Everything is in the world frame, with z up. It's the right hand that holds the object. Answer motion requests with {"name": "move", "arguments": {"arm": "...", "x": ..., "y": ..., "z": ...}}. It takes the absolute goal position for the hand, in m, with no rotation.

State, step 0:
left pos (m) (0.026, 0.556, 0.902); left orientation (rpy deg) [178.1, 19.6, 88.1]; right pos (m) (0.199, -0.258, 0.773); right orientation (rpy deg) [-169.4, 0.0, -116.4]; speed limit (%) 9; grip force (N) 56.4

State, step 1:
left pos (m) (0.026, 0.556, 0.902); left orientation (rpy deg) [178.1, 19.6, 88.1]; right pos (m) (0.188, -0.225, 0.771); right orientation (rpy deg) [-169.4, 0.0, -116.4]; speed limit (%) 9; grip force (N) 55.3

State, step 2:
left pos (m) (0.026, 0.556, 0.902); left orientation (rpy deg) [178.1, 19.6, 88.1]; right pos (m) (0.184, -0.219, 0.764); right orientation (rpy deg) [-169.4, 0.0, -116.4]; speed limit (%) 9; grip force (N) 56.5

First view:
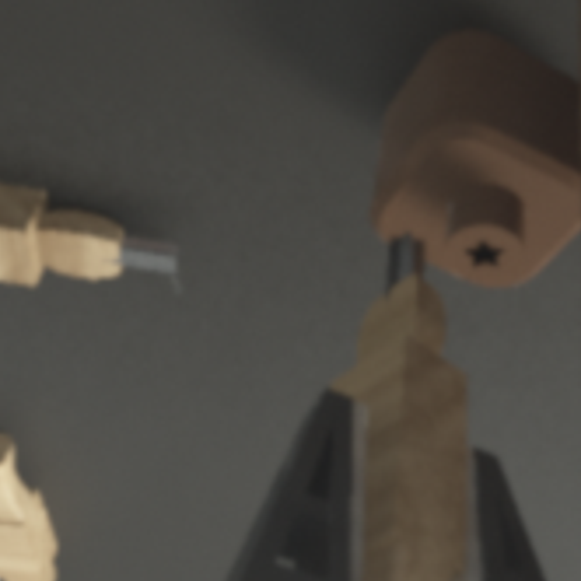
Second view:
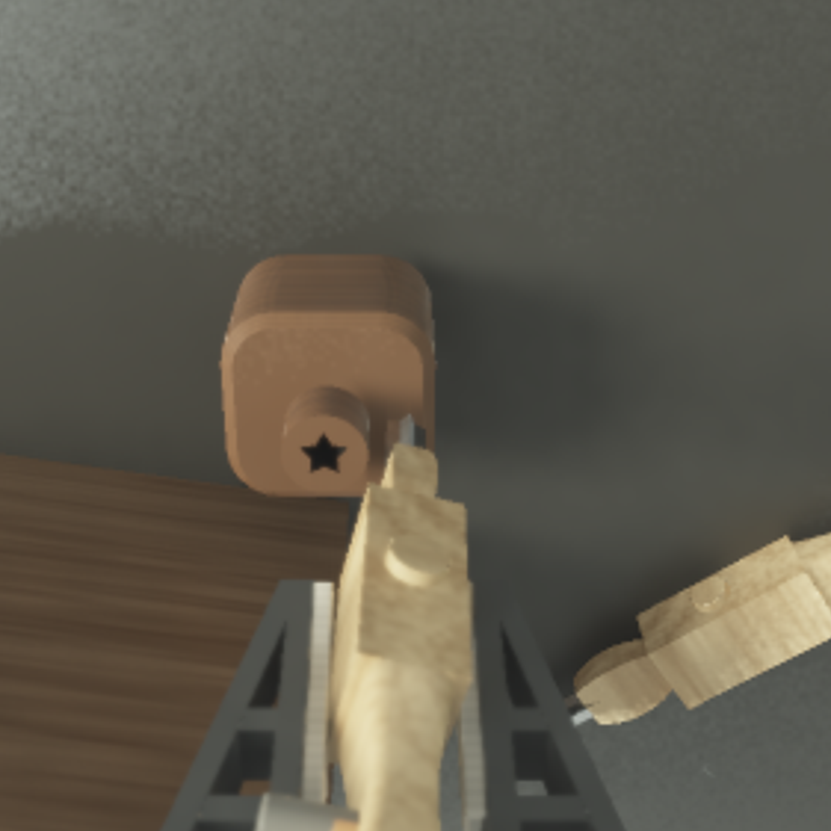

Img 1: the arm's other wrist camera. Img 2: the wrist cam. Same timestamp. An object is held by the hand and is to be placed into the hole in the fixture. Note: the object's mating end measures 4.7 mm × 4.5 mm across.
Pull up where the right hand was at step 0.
(0.199, -0.258, 0.773)
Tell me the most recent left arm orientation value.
[178.1, 19.6, 88.1]
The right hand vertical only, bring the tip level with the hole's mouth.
{"name": "move", "arguments": {"arm": "right", "x": 0.184, "y": -0.219, "z": 0.764}}
